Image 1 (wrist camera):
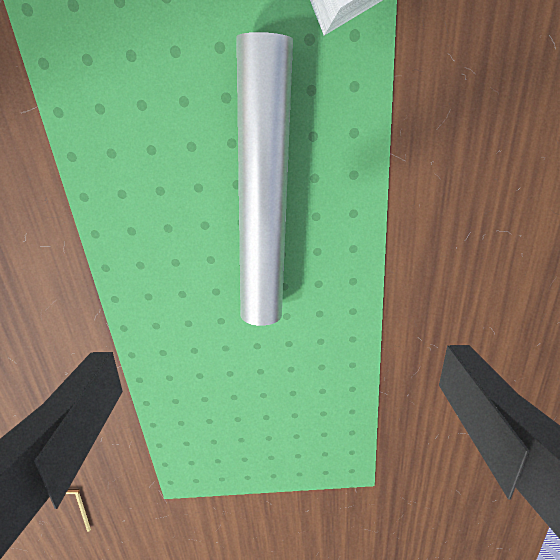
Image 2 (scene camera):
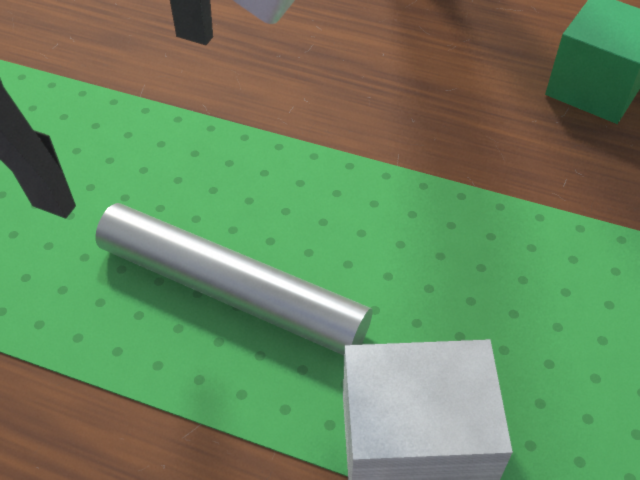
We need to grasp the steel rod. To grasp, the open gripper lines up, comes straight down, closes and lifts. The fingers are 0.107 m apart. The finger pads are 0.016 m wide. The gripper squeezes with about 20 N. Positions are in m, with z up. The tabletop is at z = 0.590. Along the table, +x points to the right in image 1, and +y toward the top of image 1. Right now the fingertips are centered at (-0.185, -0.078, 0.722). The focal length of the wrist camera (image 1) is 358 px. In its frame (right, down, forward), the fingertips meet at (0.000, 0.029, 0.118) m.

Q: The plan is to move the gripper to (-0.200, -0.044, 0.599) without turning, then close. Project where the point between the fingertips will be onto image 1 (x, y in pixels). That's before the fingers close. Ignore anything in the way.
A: (251, 192)

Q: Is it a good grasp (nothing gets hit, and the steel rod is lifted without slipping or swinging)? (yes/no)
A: yes
